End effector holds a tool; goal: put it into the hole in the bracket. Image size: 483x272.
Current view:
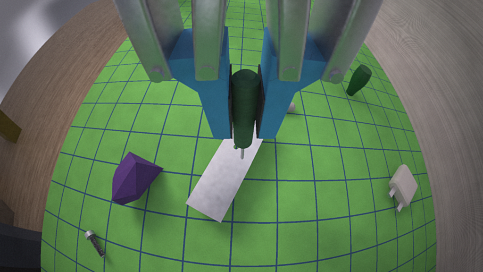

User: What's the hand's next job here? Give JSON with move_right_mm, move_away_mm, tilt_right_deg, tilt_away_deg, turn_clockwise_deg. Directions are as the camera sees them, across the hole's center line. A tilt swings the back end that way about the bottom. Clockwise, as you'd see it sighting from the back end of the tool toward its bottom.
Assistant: {"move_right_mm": -6.3, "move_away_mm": 13.9, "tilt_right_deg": 4, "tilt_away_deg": -1, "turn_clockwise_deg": 0}
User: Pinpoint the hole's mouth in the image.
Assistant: (236, 147)
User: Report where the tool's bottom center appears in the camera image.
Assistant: (242, 159)
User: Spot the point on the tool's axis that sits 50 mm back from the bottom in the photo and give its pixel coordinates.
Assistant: (244, 119)
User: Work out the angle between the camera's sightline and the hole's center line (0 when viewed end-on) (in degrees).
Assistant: 26°
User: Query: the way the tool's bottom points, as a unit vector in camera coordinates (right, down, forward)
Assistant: [0.00, 0.52, 0.86]
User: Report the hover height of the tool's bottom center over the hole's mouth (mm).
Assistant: 9.7 mm
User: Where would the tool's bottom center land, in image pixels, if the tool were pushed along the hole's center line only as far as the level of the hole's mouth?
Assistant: (241, 164)
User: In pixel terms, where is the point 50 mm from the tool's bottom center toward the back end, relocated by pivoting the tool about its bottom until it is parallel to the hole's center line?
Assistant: (251, 122)
